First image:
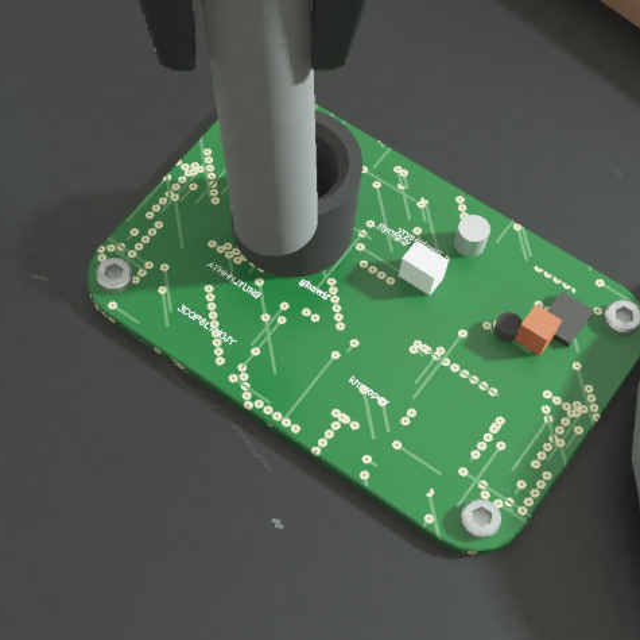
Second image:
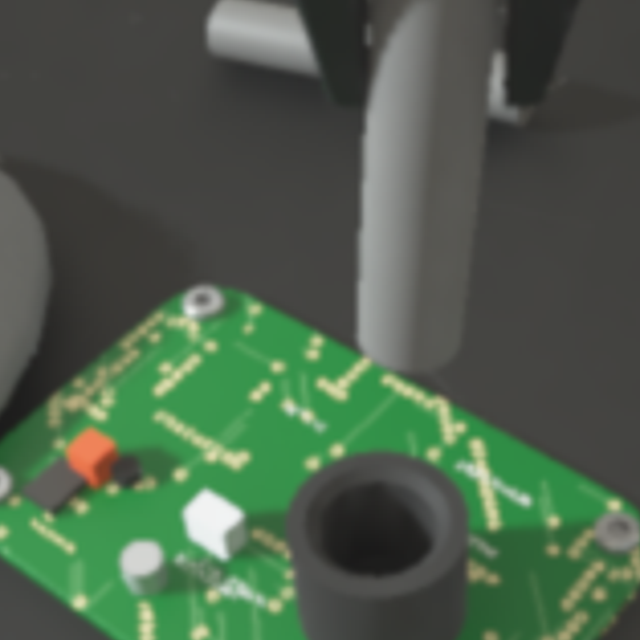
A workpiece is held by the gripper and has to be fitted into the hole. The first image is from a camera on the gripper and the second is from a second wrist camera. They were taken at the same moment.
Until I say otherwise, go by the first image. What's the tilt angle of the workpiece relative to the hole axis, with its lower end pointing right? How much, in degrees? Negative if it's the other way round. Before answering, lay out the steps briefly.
Lower end at (275, 220)
30 mm back along its center line: (260, 49)
If it were straight, that would be at (281, 50)
The difference has a component of 20.5 px left
At about 9.69 px/mm, that's 20.5 / 9.69 = 2.1 mm
Its back end leans asin(2.1 / 30) = 4° that way, so its lower end points right
So: 4
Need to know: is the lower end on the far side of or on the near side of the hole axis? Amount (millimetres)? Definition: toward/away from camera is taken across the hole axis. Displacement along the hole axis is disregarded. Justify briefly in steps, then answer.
The first image: lower end at (275, 220), hole at (296, 161)
The second image: lower end at (409, 335), hole at (377, 521)
Let g be the gap along the axis, d the offset away from the first image's camera, and s the offset to the right in the first image
s ≈ -2.4 mm
In the first image it looks -7.3 mm out along the axis: 0.61 g + 0.8 d + 0.01 s = -7.3
In the second image it looks 19.3 mm out along the axis: 0.61 g - 0.79 d + 0.1 s = 19.3
Solving: g = 10.2 mm, d = -16.9 mm
So: Near side, 16.9 mm
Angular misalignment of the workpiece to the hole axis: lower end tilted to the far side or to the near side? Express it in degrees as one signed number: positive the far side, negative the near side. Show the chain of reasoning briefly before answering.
If it were straight, the workpiece would be seen about 34° from end-on
It's seen about 35° from end-on
Its back end leans 35 - 34 = 1° to the far side, so its lower end points to the near side
So: -1
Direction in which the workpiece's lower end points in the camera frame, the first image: [0.07, 0.37, 0.93]
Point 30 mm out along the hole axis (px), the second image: (365, 307)
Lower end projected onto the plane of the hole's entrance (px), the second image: (410, 400)
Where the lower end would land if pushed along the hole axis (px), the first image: (274, 263)
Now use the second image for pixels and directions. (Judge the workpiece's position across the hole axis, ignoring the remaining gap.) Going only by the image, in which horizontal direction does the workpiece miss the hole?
Rightward
